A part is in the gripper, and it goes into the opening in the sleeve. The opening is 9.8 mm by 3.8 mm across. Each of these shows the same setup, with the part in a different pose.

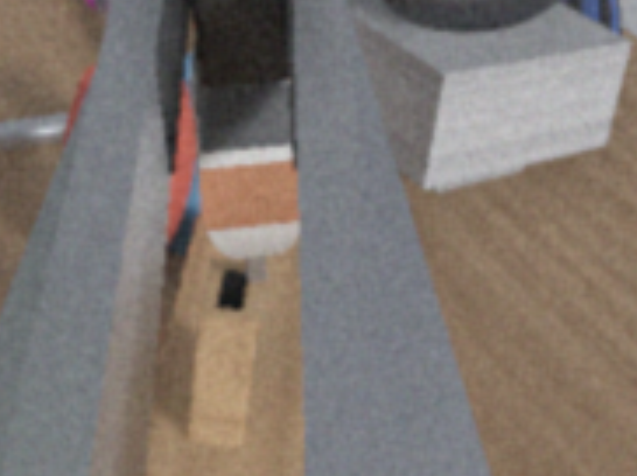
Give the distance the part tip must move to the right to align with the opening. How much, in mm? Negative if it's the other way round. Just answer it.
-2.6
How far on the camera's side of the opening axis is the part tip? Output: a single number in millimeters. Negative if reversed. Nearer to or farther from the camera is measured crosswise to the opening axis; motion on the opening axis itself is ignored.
-4.0
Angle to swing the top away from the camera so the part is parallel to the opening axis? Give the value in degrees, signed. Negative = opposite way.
11
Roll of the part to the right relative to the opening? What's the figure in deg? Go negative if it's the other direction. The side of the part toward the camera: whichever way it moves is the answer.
11
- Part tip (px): x=255, y=261
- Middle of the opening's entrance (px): x=233, y=289

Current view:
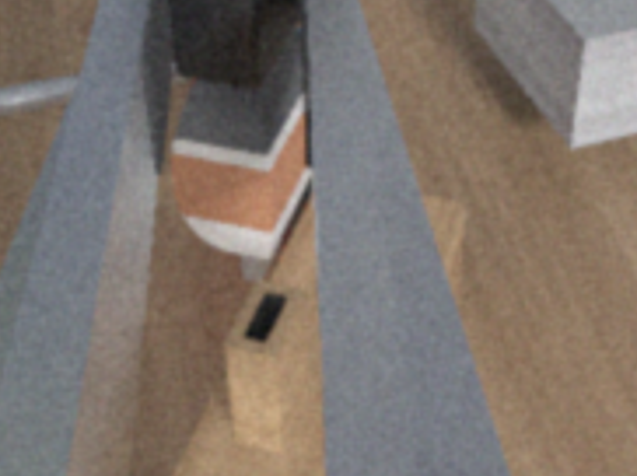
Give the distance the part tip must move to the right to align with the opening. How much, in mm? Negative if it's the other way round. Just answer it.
0.0
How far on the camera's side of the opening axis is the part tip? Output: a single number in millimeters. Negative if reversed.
0.0
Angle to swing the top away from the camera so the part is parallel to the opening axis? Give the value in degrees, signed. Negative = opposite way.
0
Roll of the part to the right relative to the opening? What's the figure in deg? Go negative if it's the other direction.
0
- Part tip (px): x=262, y=260
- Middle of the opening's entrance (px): x=266, y=316
